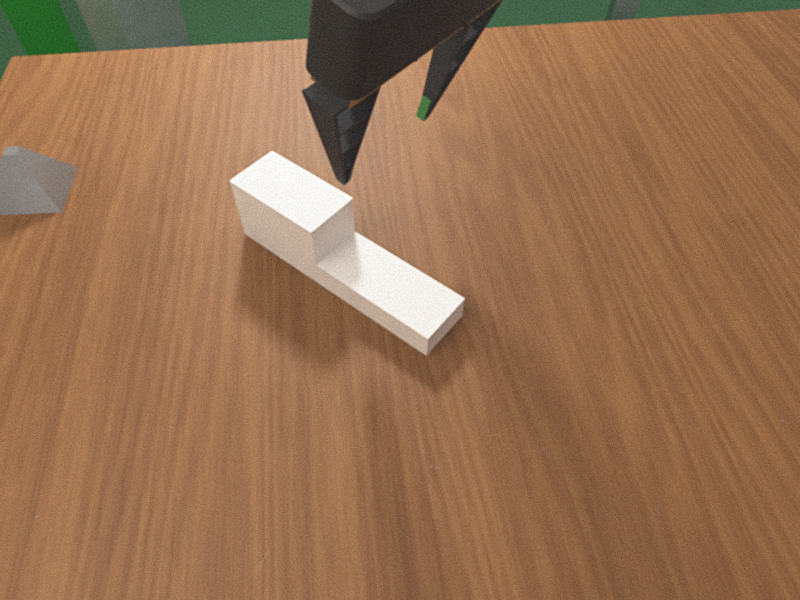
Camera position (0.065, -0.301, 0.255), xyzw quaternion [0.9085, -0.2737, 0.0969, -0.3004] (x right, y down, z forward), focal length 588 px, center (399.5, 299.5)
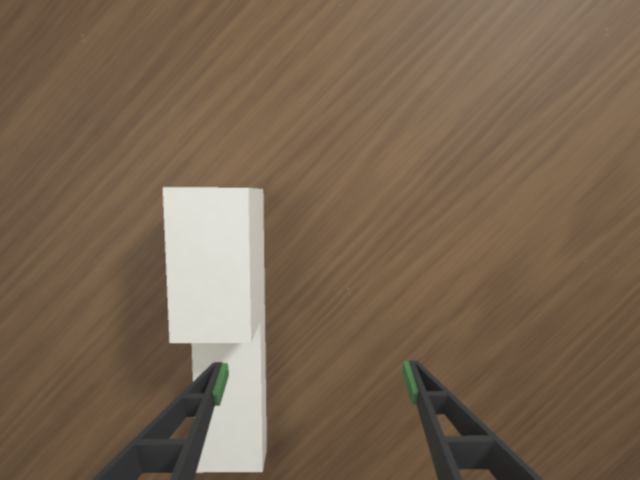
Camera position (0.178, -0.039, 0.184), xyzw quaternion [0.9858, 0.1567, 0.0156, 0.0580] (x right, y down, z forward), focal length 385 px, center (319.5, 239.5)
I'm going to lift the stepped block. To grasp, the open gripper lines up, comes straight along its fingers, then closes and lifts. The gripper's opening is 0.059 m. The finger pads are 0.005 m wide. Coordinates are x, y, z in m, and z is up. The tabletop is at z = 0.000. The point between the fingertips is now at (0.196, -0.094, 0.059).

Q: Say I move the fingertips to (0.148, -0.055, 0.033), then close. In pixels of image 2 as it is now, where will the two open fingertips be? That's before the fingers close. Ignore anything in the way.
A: (152, 210) and (303, 209)

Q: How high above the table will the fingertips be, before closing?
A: 0.033 m

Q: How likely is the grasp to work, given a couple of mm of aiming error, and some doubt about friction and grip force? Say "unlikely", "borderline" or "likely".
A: likely

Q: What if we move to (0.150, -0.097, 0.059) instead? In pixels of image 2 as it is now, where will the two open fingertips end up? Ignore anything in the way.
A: (93, 333) and (269, 332)
